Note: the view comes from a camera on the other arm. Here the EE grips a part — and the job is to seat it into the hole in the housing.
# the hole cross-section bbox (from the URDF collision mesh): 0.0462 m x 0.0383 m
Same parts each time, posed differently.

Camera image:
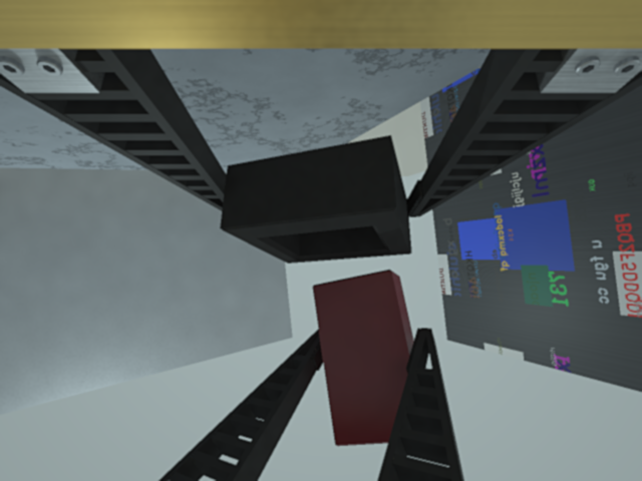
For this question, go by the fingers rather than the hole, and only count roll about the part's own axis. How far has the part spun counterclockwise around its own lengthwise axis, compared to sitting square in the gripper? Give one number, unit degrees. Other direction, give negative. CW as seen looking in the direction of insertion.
-13
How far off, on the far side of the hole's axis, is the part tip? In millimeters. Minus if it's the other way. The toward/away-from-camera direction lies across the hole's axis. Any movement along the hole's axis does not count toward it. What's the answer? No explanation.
23.8
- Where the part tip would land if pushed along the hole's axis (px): (357, 258)
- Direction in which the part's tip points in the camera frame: [-0.16, -0.95, 0.27]

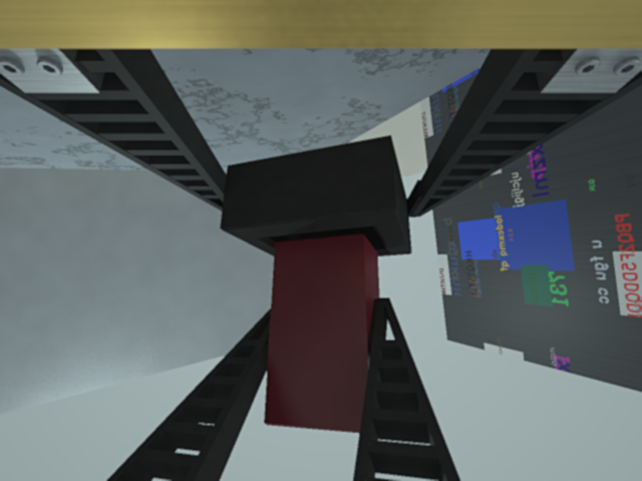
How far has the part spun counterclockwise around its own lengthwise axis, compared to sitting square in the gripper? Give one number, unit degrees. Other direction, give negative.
0
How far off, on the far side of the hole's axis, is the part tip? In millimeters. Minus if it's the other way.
0.0
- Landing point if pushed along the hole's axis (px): (329, 246)
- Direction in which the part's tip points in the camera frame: [0.00, -0.95, 0.32]

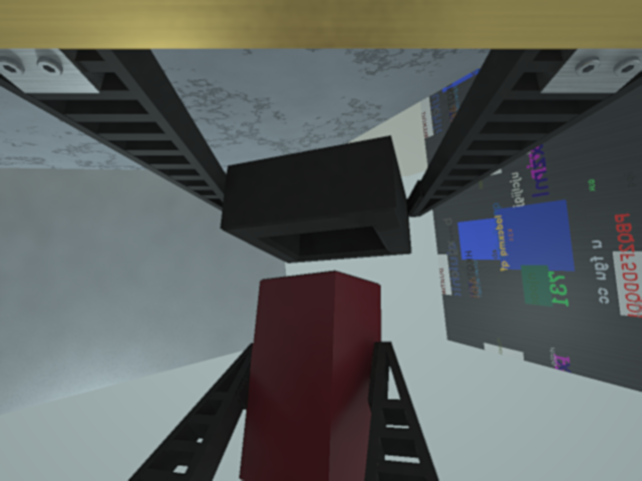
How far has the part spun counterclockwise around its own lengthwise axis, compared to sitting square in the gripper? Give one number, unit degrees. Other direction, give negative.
20
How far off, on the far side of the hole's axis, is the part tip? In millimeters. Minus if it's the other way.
-9.5
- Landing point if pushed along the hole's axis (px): (320, 240)
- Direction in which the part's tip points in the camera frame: [0.04, -0.95, 0.32]

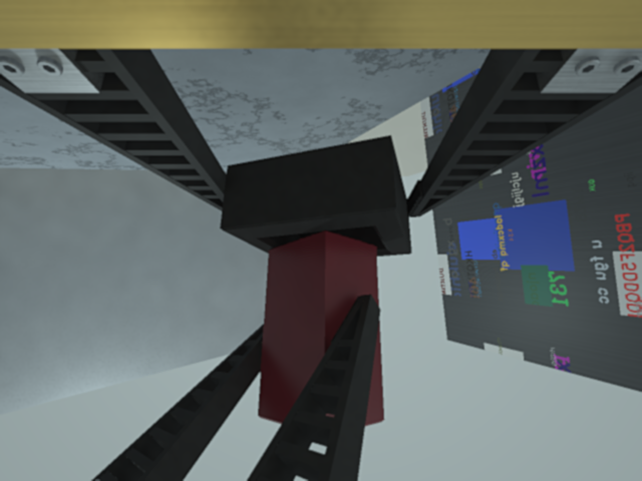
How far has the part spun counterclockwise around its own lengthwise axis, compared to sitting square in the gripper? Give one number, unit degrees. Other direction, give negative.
3
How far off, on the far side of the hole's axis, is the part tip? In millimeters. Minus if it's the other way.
0.2
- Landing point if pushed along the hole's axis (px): (321, 246)
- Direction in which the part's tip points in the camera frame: [0.00, -0.95, 0.32]

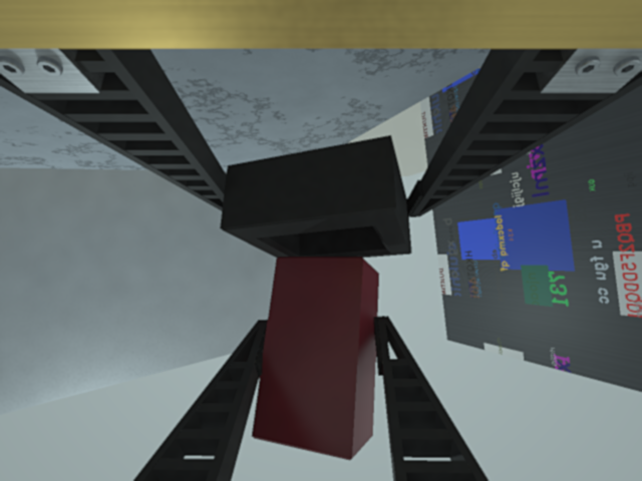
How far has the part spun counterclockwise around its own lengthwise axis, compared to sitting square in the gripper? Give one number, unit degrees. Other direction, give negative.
14
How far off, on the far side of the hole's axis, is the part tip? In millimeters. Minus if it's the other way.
3.1
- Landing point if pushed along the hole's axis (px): (330, 248)
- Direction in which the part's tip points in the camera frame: [0.08, -0.95, 0.30]

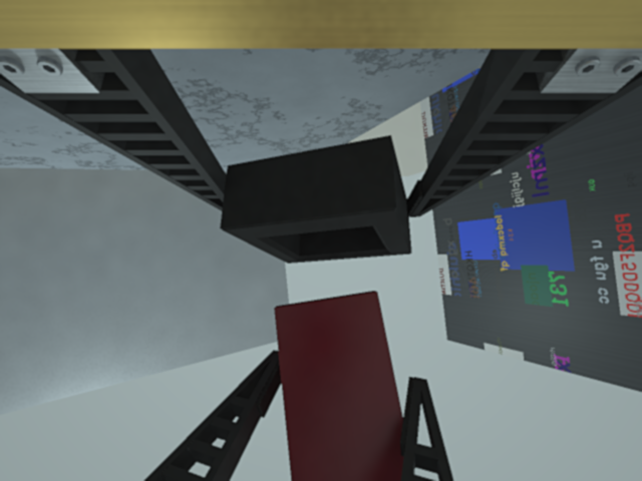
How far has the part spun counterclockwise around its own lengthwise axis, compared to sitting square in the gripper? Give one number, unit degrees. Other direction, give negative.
-20
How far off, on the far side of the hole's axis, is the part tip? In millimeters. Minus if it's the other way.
-4.4
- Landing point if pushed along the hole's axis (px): (326, 243)
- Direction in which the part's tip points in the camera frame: [-0.16, -0.94, 0.31]

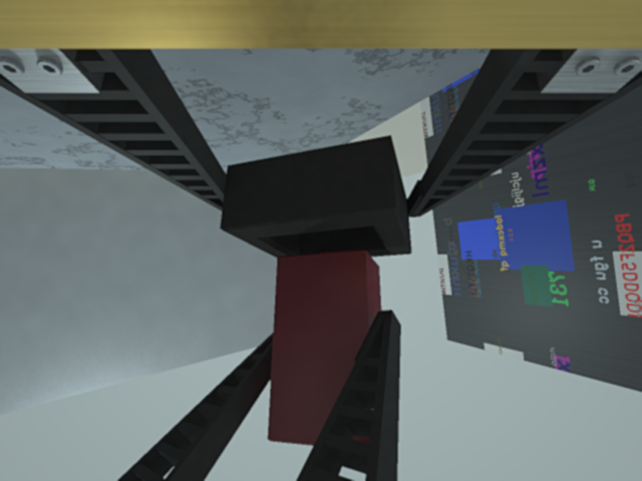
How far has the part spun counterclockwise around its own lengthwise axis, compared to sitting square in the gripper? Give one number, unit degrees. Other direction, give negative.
-24
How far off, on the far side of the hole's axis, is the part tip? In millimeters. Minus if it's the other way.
2.7
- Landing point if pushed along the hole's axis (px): (331, 248)
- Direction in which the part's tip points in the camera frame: [0.00, -0.95, 0.32]

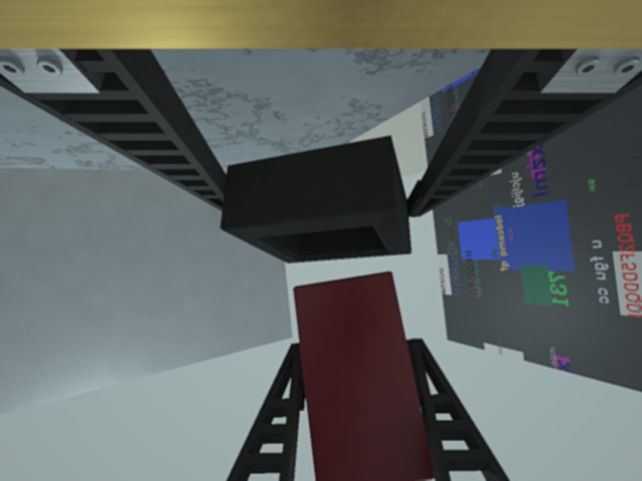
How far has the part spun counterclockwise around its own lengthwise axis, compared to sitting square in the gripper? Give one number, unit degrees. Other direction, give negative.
-1
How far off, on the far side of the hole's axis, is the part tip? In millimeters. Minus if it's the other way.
-2.1
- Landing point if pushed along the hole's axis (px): (342, 245)
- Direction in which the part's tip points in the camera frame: [-0.15, -0.95, 0.28]
